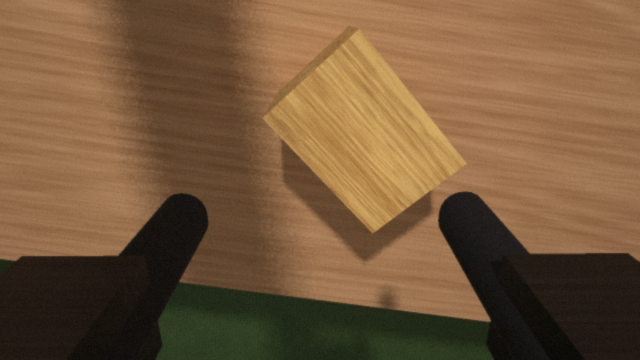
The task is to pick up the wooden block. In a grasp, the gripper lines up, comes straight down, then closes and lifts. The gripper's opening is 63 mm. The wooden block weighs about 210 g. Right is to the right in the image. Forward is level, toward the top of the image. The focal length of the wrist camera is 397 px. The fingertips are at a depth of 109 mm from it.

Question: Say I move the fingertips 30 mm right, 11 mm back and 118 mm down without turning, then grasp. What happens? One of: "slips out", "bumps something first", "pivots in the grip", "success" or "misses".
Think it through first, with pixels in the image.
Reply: Open fingertips: (319, 136) and (432, 135)
Their height above the table: 43 mm
Way in: a finger hits the wooden block at (318, 146).
Answer: bumps something first
